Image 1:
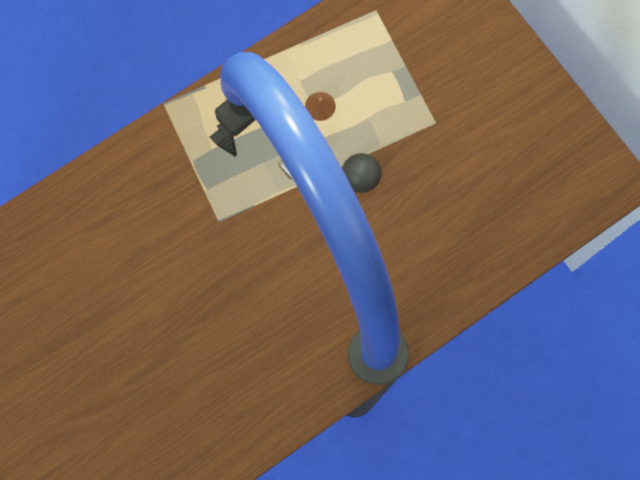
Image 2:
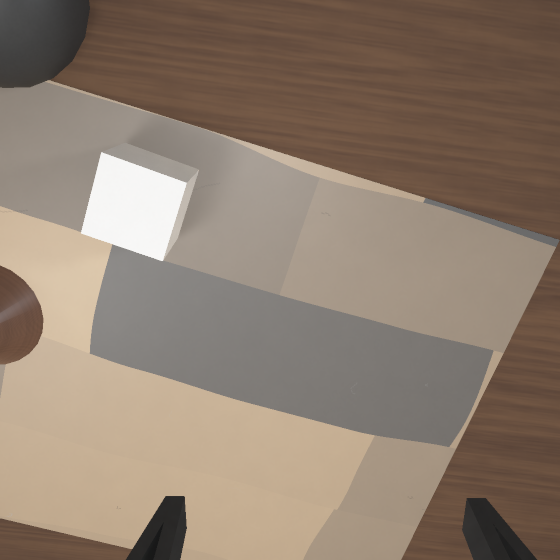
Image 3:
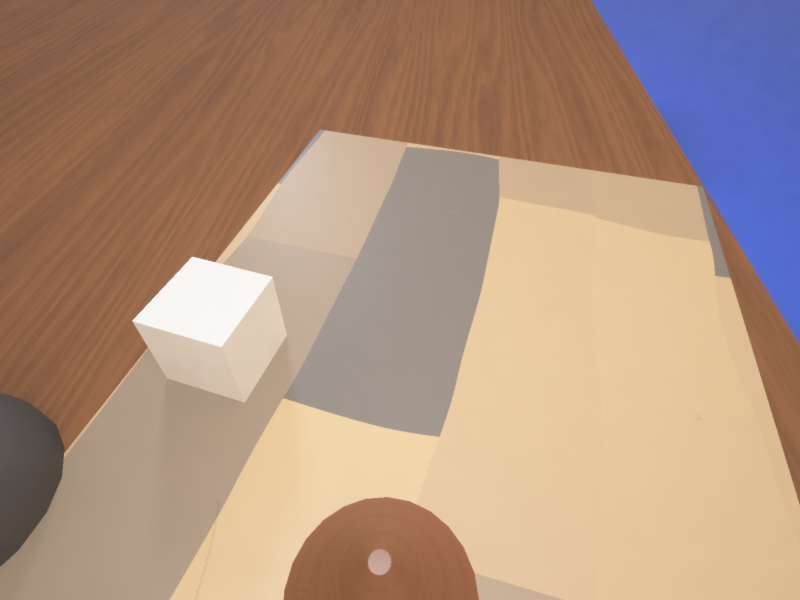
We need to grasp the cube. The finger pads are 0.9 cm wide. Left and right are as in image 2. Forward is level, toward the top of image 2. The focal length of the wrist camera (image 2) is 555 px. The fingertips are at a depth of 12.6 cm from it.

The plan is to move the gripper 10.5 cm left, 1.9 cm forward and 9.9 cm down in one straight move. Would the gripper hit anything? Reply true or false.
false

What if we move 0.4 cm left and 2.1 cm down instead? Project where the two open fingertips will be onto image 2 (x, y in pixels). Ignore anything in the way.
(182, 453) and (422, 454)

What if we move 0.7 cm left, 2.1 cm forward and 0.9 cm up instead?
(134, 459) and (453, 461)

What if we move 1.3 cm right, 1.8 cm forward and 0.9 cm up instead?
(240, 473) and (555, 475)

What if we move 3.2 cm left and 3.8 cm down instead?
(95, 416) and (312, 418)

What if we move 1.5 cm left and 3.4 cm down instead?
(154, 424) and (376, 425)

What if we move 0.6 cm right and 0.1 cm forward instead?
(213, 507) and (492, 509)

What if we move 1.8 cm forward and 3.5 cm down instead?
(202, 367) and (432, 368)

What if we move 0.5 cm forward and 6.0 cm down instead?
(215, 366) and (409, 367)
